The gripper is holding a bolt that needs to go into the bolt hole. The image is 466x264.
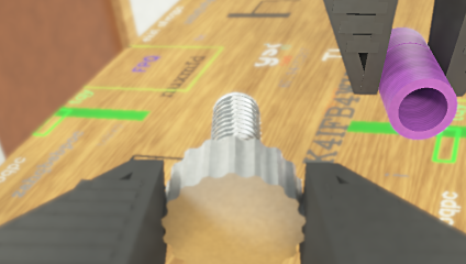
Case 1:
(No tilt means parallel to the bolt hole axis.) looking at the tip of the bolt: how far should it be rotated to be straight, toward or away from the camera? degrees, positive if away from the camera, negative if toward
+5°
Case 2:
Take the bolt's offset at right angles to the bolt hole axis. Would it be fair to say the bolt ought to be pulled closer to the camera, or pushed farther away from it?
pushed
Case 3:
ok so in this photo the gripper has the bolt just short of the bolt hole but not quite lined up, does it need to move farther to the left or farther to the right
farther to the right
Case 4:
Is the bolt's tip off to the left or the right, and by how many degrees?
The right, 2°
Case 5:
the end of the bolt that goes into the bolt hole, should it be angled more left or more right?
left
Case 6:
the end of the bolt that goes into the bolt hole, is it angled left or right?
right
